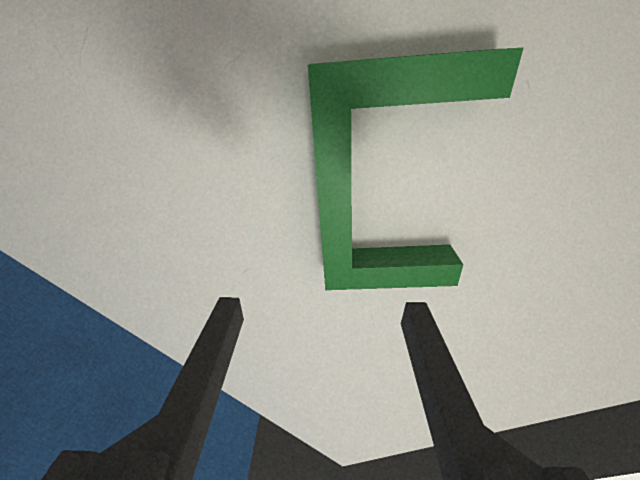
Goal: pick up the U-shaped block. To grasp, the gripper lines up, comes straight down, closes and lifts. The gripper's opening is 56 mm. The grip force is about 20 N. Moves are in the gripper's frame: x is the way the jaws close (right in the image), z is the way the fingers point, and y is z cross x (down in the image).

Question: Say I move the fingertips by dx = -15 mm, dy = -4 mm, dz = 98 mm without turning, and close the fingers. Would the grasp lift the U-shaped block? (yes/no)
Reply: no

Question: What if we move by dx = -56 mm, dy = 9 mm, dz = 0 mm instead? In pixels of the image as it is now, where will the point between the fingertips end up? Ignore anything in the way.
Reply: (170, 324)

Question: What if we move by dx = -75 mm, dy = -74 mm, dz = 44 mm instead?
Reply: (104, 51)

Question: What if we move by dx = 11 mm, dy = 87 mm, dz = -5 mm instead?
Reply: (340, 437)

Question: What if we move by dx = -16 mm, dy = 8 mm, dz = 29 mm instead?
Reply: (286, 271)

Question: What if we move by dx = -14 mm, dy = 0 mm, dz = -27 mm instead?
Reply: (269, 388)

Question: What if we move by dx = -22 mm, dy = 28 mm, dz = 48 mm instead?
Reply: (281, 278)
